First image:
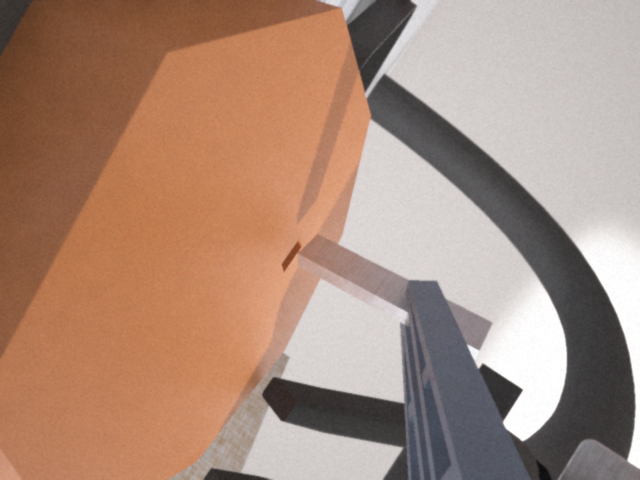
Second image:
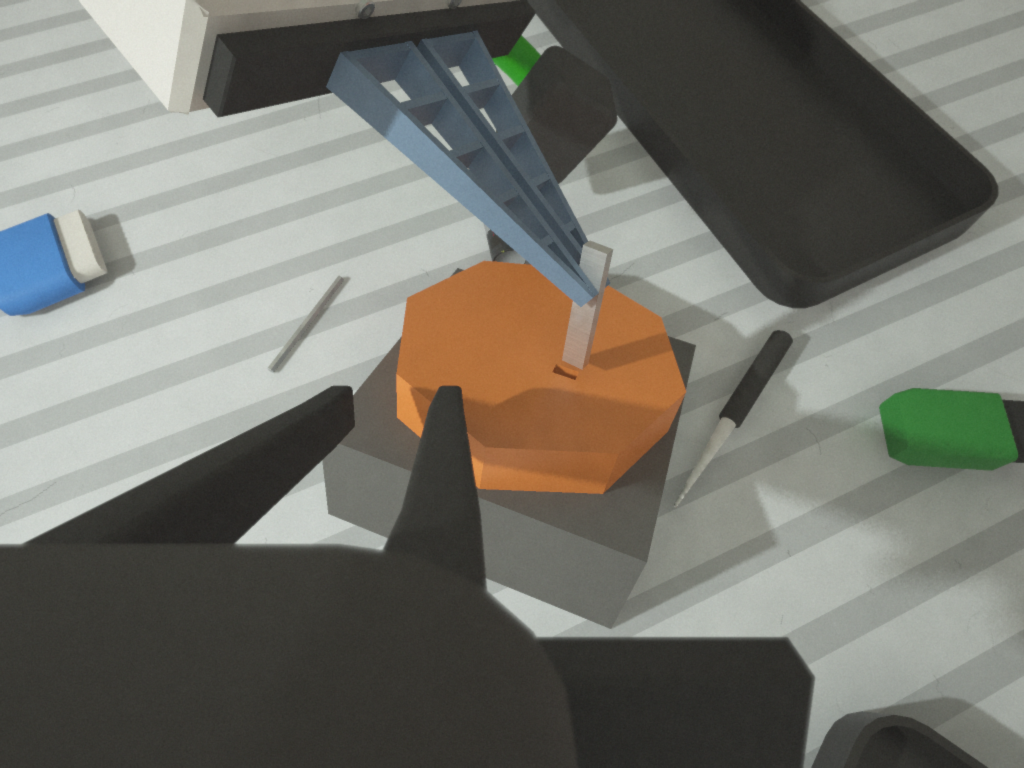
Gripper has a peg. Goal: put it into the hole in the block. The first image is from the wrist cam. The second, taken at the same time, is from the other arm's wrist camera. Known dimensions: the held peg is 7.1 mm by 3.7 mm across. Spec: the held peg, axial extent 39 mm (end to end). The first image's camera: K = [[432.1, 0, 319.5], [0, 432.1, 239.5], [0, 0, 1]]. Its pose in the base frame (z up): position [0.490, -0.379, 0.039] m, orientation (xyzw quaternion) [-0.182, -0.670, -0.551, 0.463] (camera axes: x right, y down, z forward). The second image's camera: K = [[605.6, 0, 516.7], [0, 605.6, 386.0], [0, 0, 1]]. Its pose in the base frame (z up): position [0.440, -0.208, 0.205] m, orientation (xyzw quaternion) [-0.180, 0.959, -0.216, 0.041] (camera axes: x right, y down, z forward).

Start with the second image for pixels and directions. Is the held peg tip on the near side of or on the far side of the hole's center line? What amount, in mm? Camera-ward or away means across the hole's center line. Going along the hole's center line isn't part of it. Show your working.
The second image: leading end at (575, 362), hole at (565, 372)
The first image: leading end at (307, 249), hole at (292, 255)
Let g be the gap along the axis, d the offset away from the second image's camera, and s the offset to the right in the second image
s ≈ 2.0 mm
In the second image it looks 3.7 mm out along the axis: 0.74 g + 0.67 d = 3.7
In the first image it looks 2.4 mm out along the axis: 0.94 g - 0.32 d + 0.09 s = 2.4
Solving: g = 3.1 mm, d = 2.1 mm
=> 2.1 mm to the far side
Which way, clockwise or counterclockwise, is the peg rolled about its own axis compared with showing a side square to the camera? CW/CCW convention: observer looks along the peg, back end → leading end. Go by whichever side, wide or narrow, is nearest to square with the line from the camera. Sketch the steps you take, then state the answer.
Across its leading end, its midline runs from (565, 357) to (585, 366)
Square to the camera, that would run from (563, 359) to (586, 364)
So it's rolled about 23° clockwise
=> Clockwise
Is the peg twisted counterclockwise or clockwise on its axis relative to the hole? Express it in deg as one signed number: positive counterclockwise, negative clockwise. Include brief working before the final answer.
Across its leading end, its midline runs from (565, 357) to (585, 366)
Matched to the hole, that would run from (563, 358) to (586, 365)
So it's rolled about 15° clockwise
=> -15
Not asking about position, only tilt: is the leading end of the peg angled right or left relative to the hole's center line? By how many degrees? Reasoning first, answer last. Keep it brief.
Leading end at (575, 362)
30 mm back along its center line: (592, 275)
If it were straight, that would be at (596, 281)
The difference has a component of 5.5 px left
At about 3.69 px/mm, that's 5.5 / 3.69 = 1.5 mm
Its back end leans asin(1.5 / 30) = 3° that way, so its leading end points right
=> 3° right
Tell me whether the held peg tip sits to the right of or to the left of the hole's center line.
Right
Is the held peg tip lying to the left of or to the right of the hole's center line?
Right
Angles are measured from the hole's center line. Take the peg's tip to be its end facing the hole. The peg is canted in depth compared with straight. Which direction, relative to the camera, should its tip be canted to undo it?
Away from the camera
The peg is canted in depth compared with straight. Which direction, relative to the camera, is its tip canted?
Toward the camera
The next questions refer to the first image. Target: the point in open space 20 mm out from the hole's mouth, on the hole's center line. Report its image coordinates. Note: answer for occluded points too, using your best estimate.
(374, 296)
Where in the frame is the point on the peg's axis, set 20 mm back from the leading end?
(391, 293)
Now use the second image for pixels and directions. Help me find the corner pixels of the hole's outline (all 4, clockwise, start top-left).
(556, 364), (578, 371), (575, 380), (552, 372)
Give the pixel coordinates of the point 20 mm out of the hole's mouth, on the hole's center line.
(578, 321)
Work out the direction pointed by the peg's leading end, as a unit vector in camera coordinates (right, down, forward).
[-0.10, 0.76, 0.64]
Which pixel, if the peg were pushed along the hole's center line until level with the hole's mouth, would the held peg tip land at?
(573, 369)
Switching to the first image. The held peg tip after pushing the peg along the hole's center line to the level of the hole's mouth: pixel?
(295, 243)
